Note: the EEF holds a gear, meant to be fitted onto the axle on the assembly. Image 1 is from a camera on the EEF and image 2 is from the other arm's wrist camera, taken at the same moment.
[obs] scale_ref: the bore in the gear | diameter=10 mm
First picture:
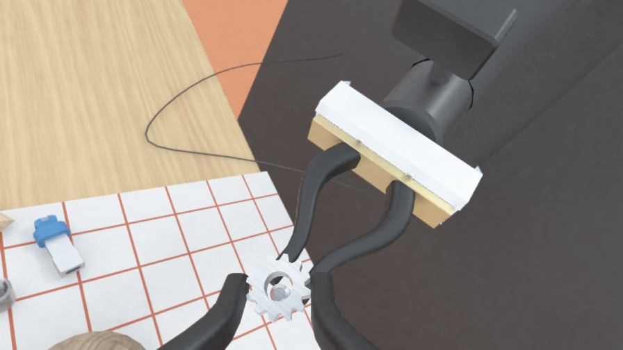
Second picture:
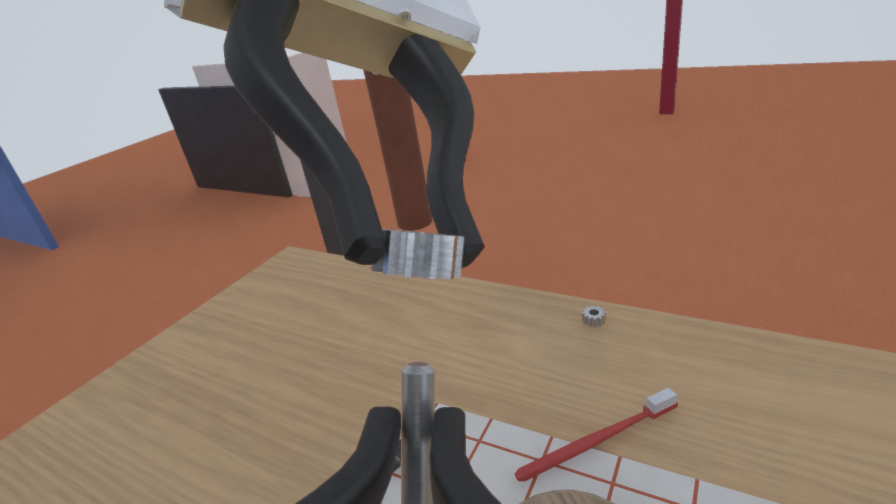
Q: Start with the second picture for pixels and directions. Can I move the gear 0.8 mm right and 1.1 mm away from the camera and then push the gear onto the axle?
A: No. Swing the gear's rear end 4.8 degrees left and 2.9 degrees away from the camera, pivoting on its leading end. Then make that move, and push it straight on.
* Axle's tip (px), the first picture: (279, 293)
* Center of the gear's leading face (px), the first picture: (280, 289)
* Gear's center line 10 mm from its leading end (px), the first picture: (278, 286)
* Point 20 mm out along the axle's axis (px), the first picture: (277, 291)
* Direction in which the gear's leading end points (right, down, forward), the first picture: [-0.01, 0.42, 0.91]
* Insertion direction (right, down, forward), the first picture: [-0.05, 0.34, 0.94]
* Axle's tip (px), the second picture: (418, 364)
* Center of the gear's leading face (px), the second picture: (415, 273)
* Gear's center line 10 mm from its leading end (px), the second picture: (419, 233)
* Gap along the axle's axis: 23.1 mm
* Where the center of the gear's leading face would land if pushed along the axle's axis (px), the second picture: (415, 365)
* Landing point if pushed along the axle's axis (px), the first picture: (282, 292)

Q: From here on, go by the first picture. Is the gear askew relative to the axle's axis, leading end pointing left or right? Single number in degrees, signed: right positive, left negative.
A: 2.5

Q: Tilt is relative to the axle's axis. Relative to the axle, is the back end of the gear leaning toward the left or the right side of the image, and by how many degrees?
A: Toward the left side, 2.5 degrees
